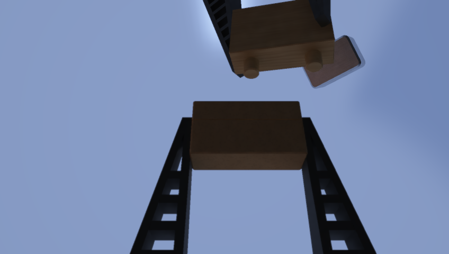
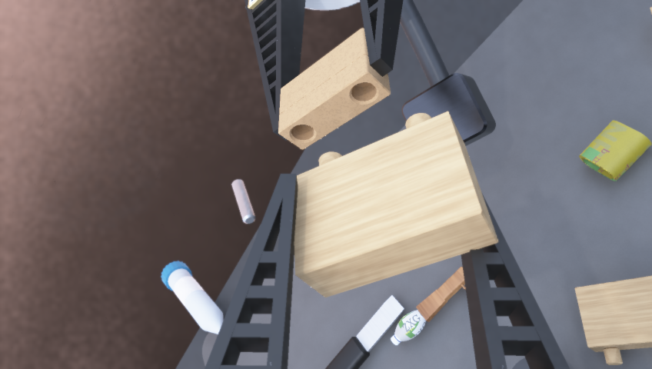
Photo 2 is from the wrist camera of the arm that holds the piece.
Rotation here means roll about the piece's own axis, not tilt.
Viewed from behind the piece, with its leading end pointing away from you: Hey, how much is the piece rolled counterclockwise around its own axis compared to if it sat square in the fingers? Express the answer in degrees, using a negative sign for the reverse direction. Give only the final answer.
28
